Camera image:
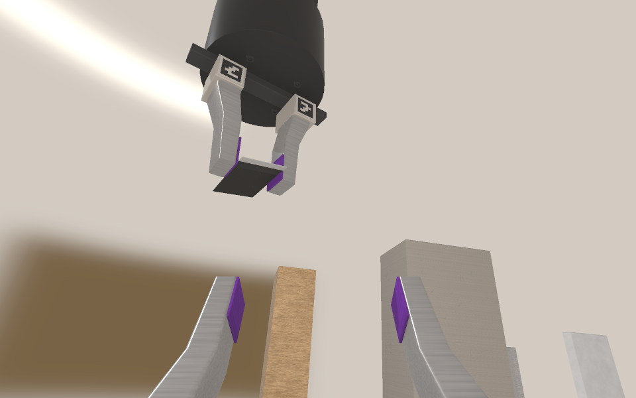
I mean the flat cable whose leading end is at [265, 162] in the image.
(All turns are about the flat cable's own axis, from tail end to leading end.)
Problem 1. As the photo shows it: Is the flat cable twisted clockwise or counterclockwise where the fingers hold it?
Counterclockwise
